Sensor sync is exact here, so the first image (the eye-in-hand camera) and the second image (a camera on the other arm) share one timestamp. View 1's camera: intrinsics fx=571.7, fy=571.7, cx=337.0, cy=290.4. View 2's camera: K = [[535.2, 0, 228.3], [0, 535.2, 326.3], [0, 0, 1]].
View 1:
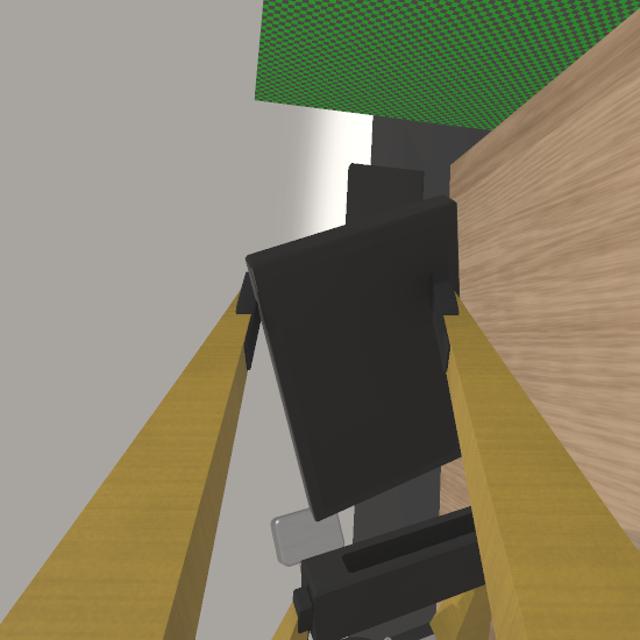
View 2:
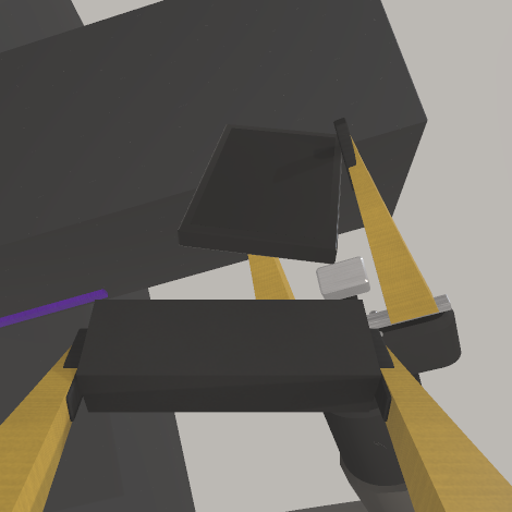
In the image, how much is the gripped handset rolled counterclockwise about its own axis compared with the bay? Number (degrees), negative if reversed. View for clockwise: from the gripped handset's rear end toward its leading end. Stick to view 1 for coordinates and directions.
0.9
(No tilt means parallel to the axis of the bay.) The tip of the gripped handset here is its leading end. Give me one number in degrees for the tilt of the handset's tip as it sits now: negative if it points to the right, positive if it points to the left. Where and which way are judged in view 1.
-6.9°
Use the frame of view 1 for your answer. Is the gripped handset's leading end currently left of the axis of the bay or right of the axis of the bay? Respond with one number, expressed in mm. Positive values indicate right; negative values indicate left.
-11.7
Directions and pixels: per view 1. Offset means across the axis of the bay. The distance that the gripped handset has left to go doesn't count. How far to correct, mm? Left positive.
-11.7 mm
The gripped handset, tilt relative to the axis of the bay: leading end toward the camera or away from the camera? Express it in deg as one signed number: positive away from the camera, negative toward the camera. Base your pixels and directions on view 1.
8.3
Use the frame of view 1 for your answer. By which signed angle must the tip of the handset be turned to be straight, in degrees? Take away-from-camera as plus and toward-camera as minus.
-8.3°
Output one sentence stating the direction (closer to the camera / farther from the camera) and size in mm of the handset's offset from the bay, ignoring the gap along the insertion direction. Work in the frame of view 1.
The handset is 11.0 mm closer to the camera.
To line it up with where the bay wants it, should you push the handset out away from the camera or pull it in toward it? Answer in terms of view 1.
Push out
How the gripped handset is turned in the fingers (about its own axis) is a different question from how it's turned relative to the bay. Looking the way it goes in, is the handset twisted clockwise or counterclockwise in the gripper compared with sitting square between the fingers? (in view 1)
It's twisted counterclockwise in the gripper.
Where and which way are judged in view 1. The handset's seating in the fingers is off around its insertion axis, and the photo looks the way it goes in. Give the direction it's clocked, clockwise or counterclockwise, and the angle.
counterclockwise, 23.6°
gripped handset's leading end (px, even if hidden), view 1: x=388, y=481
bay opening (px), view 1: x=414, y=541
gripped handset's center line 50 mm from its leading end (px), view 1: x=375, y=379
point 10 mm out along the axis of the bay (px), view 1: x=416, y=523
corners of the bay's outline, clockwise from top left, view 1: x=340, y=555, x=473, y=512, x=485, y=527, x=349, y=574
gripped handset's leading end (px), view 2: x=255, y=247
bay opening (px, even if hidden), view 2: x=212, y=317
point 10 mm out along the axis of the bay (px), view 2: x=213, y=296
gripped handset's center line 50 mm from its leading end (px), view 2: x=270, y=186
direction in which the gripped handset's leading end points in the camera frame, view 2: [-0.18, 0.66, -0.73]
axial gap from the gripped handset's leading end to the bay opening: 41.5 mm
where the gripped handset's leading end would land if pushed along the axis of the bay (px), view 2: x=259, y=325
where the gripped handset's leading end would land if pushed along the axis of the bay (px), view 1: x=384, y=559
